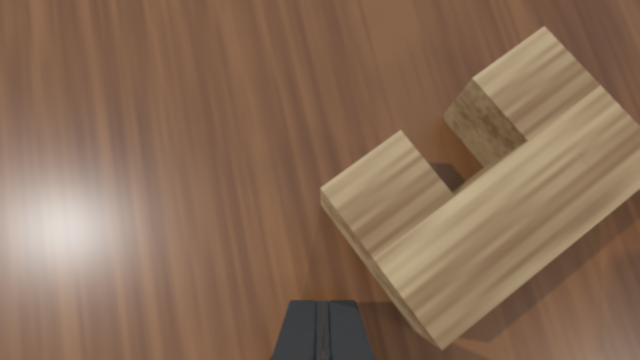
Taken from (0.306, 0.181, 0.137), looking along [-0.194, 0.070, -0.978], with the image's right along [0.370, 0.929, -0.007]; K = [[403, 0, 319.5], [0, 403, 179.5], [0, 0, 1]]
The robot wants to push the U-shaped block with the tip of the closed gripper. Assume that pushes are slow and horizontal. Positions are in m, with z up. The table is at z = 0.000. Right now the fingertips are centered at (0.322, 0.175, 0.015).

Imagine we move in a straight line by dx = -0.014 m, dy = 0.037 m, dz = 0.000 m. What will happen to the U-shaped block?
It slides along with almost no turn.

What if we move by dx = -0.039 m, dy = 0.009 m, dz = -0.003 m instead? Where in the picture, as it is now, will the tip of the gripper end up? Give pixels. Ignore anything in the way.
(302, 194)
